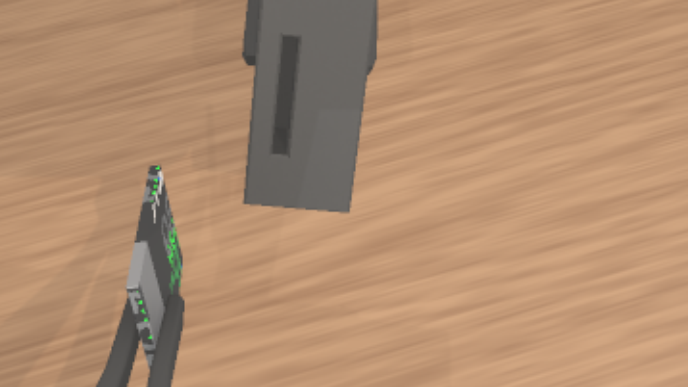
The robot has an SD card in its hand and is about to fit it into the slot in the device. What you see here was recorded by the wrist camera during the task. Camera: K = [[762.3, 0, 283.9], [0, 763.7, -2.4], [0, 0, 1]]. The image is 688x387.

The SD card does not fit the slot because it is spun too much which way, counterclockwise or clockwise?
counterclockwise

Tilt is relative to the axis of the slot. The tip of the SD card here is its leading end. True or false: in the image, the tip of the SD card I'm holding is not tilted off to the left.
False

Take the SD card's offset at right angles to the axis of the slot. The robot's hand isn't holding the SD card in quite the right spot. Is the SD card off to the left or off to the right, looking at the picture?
It's off to the left.

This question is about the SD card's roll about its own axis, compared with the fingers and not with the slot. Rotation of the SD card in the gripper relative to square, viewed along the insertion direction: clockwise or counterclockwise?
Counterclockwise

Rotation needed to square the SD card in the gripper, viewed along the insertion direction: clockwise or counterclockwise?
Clockwise

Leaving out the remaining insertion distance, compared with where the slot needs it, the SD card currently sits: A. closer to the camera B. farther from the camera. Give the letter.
B

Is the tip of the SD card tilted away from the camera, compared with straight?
No

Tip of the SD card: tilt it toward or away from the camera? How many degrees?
Away, 7°

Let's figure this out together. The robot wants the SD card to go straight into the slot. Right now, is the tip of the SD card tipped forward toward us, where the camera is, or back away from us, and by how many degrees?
Forward toward us, 7 degrees.
